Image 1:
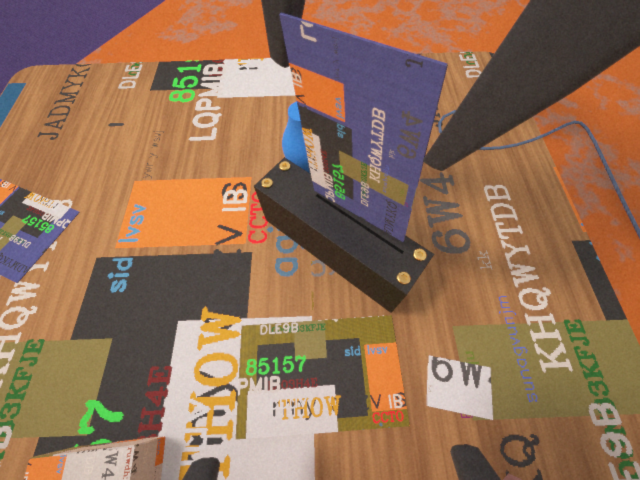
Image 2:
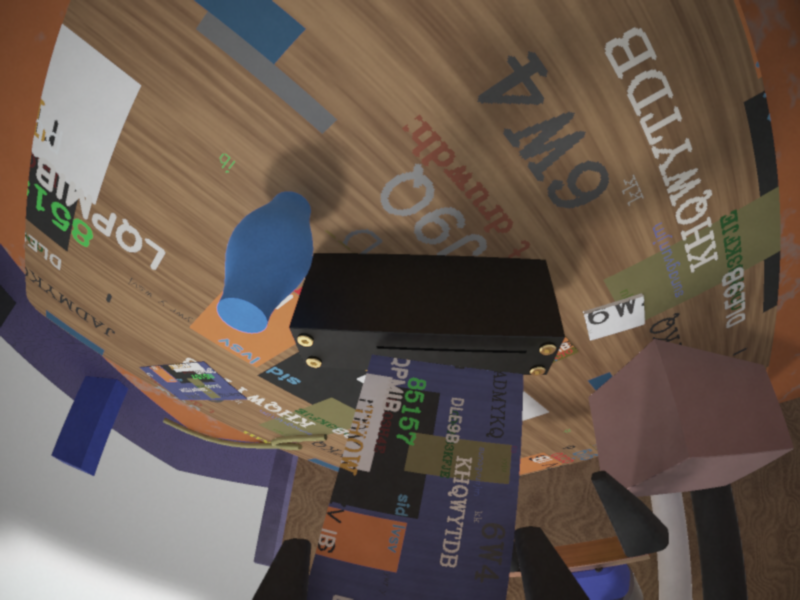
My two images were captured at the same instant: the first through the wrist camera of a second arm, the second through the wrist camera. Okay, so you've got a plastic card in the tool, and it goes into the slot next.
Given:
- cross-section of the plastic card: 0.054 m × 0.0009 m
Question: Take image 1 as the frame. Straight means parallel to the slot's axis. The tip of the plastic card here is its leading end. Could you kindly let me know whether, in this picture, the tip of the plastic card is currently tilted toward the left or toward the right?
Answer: The tip is tilted toward the right.
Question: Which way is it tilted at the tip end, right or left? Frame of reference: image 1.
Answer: right
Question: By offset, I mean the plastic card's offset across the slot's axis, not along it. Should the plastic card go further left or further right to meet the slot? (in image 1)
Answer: right
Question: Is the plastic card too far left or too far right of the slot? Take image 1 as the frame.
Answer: left
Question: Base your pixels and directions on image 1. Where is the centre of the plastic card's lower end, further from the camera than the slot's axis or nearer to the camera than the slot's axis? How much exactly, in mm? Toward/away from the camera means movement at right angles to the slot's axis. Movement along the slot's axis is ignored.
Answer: 1.0 mm further
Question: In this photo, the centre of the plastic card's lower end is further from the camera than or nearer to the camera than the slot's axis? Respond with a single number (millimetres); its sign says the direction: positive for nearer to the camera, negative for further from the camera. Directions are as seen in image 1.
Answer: -1.0
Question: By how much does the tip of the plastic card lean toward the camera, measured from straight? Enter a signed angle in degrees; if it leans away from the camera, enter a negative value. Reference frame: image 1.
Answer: 3°
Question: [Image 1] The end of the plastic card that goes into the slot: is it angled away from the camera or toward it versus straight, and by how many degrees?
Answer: Toward the camera, 3°
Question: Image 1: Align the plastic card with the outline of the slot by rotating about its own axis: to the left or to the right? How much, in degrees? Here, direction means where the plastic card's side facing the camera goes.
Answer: 0°
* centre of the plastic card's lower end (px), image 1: (356, 214)
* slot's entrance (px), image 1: (357, 222)
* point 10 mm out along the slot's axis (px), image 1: (359, 212)
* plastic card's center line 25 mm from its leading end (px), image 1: (355, 181)
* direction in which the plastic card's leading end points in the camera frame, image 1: [0.10, 0.52, 0.85]
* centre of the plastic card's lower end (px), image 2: (447, 365)
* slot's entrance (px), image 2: (452, 350)
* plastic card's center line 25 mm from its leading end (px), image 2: (437, 430)
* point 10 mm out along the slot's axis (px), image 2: (452, 374)
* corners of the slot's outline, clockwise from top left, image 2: (377, 345), (525, 350), (524, 353), (378, 348)
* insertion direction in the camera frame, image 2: [0.08, -0.74, 0.66]
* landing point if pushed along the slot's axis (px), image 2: (447, 349)
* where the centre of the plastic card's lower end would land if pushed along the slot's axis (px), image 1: (355, 220)
